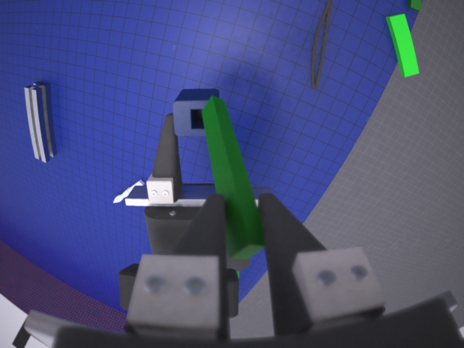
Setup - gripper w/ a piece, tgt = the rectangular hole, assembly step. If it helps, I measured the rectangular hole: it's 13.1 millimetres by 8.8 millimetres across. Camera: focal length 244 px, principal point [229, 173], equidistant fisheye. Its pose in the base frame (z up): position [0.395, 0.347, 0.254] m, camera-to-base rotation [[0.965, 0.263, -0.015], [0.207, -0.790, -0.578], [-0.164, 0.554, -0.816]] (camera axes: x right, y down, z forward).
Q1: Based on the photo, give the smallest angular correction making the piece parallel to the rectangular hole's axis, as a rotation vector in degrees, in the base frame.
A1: [-15, -12, 4]
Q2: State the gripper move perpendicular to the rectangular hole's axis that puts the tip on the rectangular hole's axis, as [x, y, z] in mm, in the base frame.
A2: [-7.0, -11.8, 2.2]
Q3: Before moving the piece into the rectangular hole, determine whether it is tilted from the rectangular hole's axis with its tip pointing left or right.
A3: left
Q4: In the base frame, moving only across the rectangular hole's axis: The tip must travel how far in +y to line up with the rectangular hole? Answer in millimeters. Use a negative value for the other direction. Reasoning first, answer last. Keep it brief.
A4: Move right ≈ -7.3 mm, along [0.98, 0.00, -0.19]
Move away from the camera ≈ 11.9 mm, along [0.01, -1.00, 0.07]
y: -7.3 × 0.0 + 11.9 × -1.0 = -11.9 mm
=> -11.9
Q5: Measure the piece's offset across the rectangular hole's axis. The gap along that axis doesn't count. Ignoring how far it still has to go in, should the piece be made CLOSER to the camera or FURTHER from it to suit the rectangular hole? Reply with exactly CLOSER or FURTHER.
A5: FURTHER
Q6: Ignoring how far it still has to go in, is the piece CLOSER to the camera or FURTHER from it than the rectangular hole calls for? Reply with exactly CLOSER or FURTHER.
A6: CLOSER
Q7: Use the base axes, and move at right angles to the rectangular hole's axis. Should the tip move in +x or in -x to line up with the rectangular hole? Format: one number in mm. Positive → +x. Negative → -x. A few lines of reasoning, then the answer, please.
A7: Move right ≈ -7.3 mm, along [0.98, 0.00, -0.19]
Move away from the camera ≈ 11.9 mm, along [0.01, -1.00, 0.07]
x: -7.3 × 0.98 + 11.9 × 0.01 = -7.0 mm
=> -7.0
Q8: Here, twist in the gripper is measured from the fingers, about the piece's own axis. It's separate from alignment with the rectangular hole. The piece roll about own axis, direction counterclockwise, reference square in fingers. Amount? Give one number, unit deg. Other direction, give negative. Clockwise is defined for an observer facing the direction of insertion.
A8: -31
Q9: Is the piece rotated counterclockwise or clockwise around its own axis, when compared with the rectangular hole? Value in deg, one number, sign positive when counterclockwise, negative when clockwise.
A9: -29
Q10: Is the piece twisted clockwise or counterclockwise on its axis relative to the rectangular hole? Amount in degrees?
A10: clockwise, 29°
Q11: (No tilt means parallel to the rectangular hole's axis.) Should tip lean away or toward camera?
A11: away
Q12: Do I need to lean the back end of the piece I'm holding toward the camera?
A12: Yes.
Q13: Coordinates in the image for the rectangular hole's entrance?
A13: [198, 119]
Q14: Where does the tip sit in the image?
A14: [212, 105]
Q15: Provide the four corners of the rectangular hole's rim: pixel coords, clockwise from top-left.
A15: [190, 109], [204, 109], [205, 129], [191, 129]
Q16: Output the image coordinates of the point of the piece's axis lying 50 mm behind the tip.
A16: [228, 168]
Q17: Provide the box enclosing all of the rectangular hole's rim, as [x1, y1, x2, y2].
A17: [190, 109, 205, 129]
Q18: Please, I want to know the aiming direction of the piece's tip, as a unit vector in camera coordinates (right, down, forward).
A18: [-0.19, -0.75, 0.63]
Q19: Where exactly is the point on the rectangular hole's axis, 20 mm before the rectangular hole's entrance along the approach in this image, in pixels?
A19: [195, 131]
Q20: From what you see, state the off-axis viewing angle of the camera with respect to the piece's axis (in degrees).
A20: 34°
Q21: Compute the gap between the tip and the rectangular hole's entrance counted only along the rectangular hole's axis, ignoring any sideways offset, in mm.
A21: 4.7 mm
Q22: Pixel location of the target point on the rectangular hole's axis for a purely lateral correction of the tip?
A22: [197, 122]
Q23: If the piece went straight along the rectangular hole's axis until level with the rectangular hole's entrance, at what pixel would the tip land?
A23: [213, 103]
